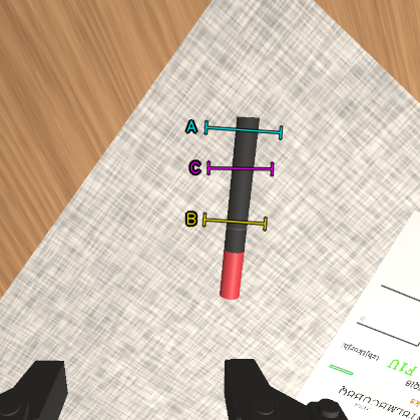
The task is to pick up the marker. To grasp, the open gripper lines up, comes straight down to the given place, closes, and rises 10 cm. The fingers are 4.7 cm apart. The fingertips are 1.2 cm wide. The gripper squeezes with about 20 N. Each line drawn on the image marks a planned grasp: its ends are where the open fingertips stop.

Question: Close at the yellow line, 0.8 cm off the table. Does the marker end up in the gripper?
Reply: Yes.
